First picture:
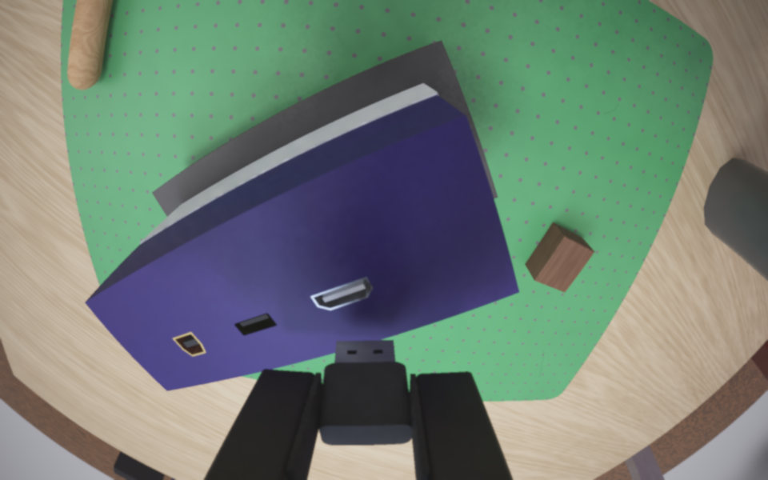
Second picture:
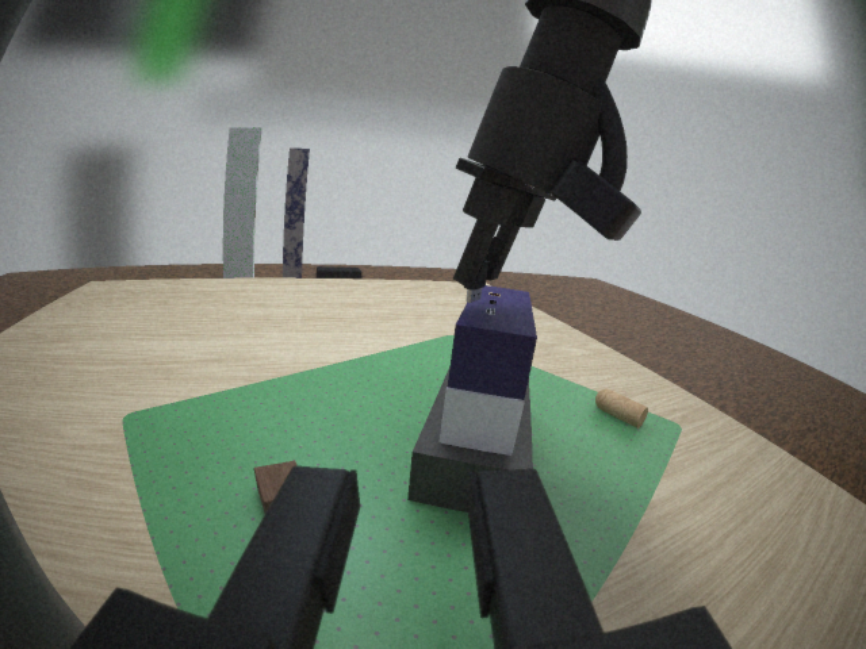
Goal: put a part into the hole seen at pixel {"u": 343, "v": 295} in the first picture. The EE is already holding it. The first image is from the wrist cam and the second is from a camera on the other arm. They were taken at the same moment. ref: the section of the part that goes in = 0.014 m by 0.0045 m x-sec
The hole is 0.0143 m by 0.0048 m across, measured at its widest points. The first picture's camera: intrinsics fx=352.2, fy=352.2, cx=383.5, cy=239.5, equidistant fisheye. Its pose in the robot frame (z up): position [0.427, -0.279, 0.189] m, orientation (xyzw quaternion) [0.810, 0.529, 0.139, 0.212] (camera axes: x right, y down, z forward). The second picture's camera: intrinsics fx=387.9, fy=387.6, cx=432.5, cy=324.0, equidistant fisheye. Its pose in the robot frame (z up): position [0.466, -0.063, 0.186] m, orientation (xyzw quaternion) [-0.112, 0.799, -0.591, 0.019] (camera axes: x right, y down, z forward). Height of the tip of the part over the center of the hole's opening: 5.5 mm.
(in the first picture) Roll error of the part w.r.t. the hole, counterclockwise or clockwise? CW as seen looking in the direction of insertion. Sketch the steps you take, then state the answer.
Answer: Across its tip, its midline runs from [337, 346] to [393, 345]
Matched to the hole, that would run from [340, 354] to [391, 337]
So it's rolled about 24° clockwise
=> clockwise

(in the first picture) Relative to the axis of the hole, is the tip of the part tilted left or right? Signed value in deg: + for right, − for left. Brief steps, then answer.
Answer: Tip at [365, 346]
20 mm back along its center line: [365, 411]
If it were straight, that would be at [361, 413]
The difference has a component of 3.6 px right
At about 4.82 px/mm, that's 3.6 / 4.82 = 0.7 mm
Its back end leans asin(0.7 / 20) = 2° that way, so its tip points left
=> -2

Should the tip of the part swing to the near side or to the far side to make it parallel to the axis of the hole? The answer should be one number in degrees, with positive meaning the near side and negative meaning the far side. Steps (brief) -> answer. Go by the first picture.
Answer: If it were straight, the part would be seen about 47° from end-on
It's seen about 44° from end-on
Its back end leans 47 - 44 = 3° to the near side, so its tip points to the far side
=> 3

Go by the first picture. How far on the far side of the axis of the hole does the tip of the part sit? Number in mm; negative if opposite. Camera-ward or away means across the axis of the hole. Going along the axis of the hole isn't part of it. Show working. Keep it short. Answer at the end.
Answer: The first picture: tip at [365, 346], hole at [343, 295]
The second picture: tip at [472, 300], hole at [490, 311]
Let g be the gap along the axis, d the offset away from the first picture's camera, and s the offset to the right in the first picture
s ≈ 6.5 mm
In the first picture it looks 11.8 mm out along the axis: 0.63 g + 0.78 d - 0.05 s = 11.8
In the second picture it looks 5.4 mm out along the axis: 0.97 g + 0.13 d - 0.21 s = 5.4
Solving: g = 5.5 mm, d = 11.1 mm
=> 11.1

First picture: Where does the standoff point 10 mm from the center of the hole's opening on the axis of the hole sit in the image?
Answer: [339, 323]

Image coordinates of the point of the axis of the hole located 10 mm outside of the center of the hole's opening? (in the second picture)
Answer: [492, 296]

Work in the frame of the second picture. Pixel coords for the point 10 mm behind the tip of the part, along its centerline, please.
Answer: [474, 285]

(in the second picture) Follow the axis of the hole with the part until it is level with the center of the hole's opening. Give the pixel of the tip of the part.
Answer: [471, 308]

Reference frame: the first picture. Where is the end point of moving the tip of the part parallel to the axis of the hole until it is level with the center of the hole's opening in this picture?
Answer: [366, 331]
